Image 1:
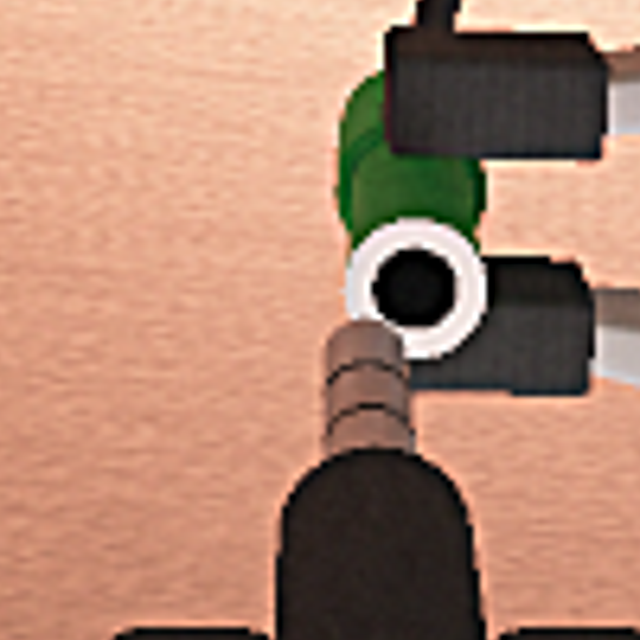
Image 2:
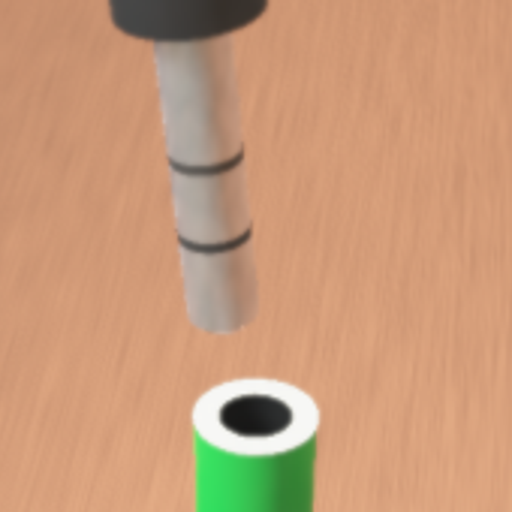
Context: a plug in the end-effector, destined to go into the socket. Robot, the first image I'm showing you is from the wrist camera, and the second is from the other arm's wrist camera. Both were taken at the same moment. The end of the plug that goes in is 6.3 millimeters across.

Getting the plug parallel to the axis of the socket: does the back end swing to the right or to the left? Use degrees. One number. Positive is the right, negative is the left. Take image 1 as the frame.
-2
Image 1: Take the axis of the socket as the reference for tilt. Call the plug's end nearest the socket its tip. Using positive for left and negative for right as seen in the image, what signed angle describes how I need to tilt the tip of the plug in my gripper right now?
-2°
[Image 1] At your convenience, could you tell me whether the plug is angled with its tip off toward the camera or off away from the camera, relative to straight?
Toward
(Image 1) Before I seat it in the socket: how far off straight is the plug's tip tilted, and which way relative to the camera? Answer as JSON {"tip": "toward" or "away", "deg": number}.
{"tip": "toward", "deg": 5}
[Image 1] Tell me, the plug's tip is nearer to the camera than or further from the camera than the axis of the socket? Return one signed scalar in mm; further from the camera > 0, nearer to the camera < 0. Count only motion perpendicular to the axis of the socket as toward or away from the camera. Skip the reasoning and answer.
+2.7
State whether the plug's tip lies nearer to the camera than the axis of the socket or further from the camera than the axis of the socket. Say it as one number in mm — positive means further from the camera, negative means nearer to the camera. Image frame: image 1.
+2.7
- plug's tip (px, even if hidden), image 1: (364, 352)
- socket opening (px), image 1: (415, 289)
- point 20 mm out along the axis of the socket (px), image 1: (418, 367)
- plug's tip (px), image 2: (224, 319)
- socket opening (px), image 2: (255, 415)
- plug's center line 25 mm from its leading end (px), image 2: (195, 65)
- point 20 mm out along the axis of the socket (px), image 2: (258, 220)
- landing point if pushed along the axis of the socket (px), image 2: (224, 390)
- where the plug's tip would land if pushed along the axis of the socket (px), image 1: (365, 323)
